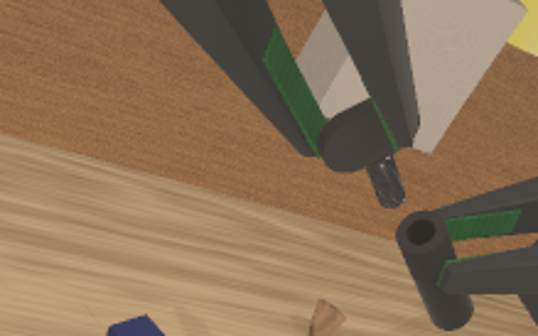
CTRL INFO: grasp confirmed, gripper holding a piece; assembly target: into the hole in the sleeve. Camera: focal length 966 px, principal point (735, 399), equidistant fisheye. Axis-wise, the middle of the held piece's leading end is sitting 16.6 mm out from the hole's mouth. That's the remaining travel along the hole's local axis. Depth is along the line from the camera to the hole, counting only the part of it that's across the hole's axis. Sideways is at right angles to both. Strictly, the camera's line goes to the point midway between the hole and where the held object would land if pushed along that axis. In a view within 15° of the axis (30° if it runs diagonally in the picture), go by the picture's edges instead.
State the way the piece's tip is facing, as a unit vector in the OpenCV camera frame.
[-0.09, 0.39, 0.92]
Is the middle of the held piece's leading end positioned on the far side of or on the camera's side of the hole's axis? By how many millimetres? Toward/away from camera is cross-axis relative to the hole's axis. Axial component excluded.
Camera's side, 1 mm
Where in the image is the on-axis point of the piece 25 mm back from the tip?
(365, 122)
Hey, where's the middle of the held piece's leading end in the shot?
(392, 198)
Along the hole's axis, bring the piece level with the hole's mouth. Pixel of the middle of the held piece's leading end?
(409, 240)
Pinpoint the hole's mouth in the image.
(420, 231)
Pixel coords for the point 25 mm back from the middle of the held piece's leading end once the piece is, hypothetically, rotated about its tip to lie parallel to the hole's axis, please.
(363, 121)
